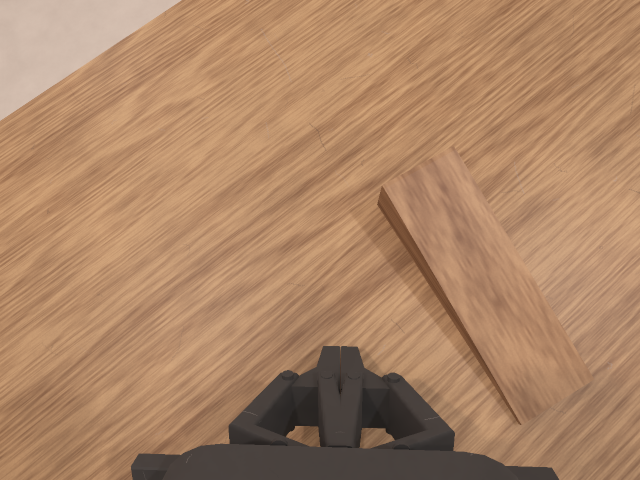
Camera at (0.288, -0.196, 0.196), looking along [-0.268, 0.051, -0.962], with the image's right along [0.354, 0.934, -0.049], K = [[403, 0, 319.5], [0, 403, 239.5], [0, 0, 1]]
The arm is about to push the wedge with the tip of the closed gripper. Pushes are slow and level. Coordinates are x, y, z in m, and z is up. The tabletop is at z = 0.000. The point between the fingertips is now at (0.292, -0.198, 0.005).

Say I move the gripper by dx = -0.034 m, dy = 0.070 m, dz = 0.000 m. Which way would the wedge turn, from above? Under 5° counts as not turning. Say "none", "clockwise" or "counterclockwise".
clockwise
